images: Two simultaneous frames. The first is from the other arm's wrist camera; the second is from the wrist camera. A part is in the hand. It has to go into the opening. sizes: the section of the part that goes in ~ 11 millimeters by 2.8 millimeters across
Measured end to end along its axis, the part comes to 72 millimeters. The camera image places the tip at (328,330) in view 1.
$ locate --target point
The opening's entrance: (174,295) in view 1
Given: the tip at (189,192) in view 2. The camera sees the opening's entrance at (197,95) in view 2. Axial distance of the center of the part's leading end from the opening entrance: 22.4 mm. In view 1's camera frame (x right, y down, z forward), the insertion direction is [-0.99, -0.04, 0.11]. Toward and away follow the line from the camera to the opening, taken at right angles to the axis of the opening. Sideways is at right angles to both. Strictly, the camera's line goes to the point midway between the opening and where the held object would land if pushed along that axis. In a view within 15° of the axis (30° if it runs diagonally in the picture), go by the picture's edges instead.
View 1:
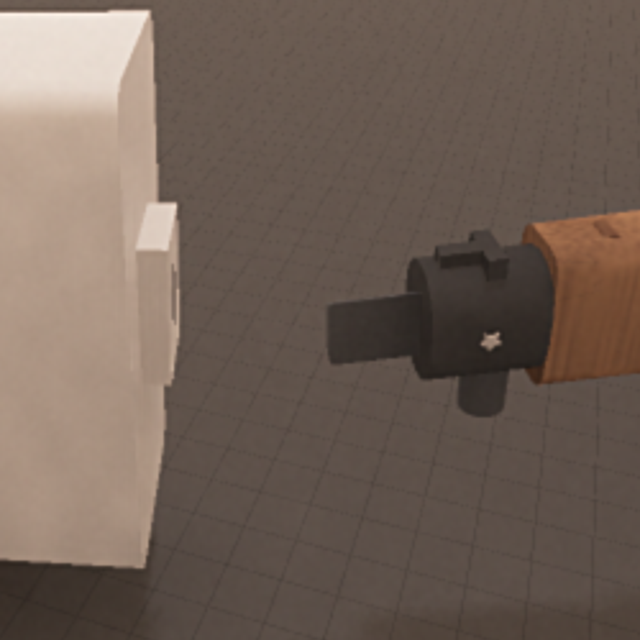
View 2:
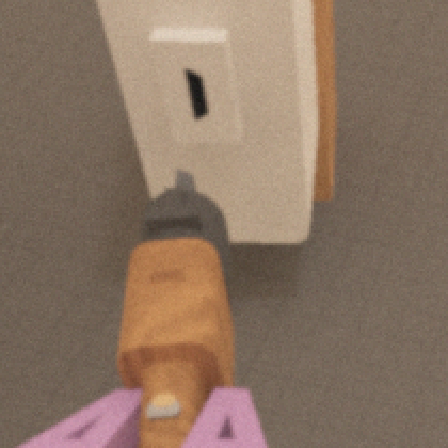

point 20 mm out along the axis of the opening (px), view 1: (314,299)
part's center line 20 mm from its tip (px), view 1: (466,313)
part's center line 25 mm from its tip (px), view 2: (185,279)
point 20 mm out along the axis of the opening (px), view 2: (181,158)
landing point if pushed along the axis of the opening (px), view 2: (206,120)
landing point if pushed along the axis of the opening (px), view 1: (175,325)
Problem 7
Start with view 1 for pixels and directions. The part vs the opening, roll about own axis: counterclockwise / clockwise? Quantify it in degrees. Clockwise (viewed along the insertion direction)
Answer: 1.2° counterclockwise
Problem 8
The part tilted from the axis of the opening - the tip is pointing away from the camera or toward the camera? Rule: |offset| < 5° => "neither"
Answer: neither
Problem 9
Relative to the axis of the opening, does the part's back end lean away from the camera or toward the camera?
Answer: away
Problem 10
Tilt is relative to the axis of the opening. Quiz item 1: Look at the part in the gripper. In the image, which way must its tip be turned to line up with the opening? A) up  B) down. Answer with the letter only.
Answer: A
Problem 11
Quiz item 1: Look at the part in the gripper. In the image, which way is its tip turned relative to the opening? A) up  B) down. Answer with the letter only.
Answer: B
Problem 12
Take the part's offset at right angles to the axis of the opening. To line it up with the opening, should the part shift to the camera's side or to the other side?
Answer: the camera's side
